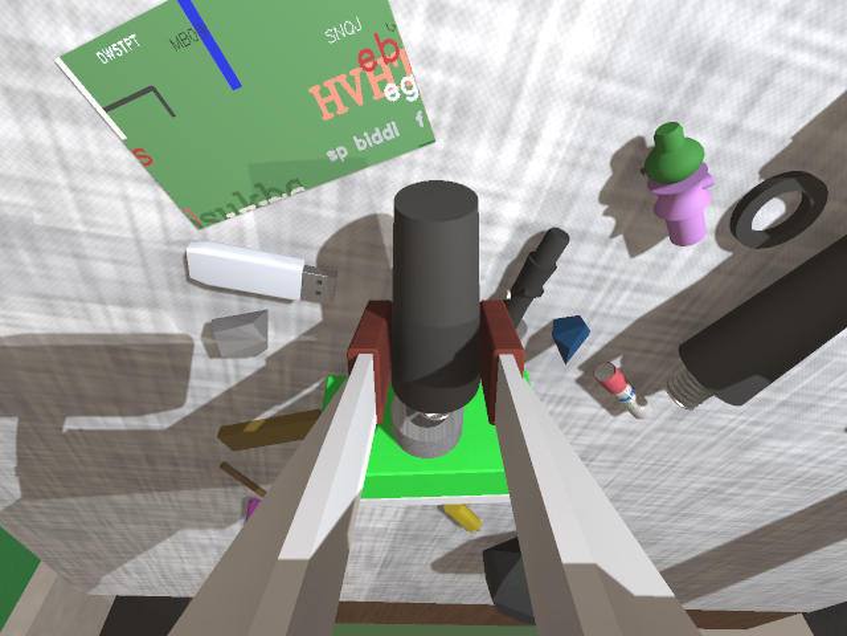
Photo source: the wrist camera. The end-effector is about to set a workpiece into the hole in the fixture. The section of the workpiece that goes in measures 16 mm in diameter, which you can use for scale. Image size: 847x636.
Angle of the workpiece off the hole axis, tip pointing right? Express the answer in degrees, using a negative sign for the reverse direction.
0
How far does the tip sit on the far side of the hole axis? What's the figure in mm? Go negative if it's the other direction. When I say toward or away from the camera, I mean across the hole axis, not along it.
-0.2
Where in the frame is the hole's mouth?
x=427, y=408
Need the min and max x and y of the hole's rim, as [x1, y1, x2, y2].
[405, 391, 448, 427]
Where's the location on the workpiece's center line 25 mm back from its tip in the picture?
x=435, y=363
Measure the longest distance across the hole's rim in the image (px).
43
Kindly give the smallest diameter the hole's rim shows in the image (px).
36
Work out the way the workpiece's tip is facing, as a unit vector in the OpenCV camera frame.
[0.01, 0.72, 0.69]
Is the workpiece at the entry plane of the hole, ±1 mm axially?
no
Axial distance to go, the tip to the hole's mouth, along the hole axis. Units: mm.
3.2 mm
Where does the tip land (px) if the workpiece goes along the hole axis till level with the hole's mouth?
x=435, y=409
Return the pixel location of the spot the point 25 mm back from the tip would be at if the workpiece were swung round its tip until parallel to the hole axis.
x=435, y=363
